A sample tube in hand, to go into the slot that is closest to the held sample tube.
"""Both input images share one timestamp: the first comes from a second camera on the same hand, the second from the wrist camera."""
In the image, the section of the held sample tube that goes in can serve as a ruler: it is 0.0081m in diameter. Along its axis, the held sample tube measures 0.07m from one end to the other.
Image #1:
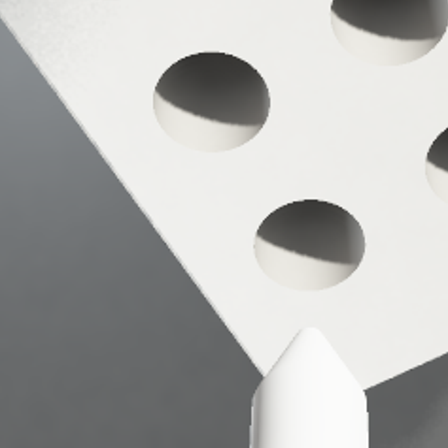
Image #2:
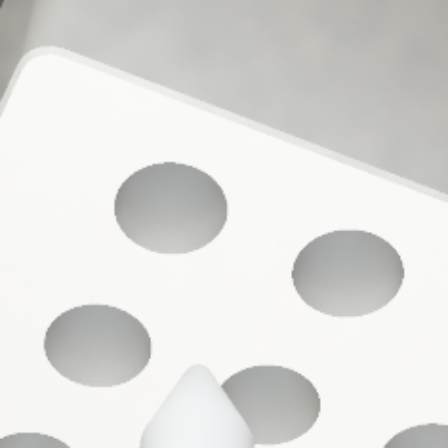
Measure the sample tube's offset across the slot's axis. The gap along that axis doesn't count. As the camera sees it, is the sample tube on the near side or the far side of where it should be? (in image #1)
the near side

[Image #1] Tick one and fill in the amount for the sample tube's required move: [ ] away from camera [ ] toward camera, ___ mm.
Away from camera, 3.8 mm

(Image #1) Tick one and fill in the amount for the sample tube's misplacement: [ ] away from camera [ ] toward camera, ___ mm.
Toward camera, 3.8 mm

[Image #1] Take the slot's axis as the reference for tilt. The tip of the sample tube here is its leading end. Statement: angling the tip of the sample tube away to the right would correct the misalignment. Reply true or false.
false

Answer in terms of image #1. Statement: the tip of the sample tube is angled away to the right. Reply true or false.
true
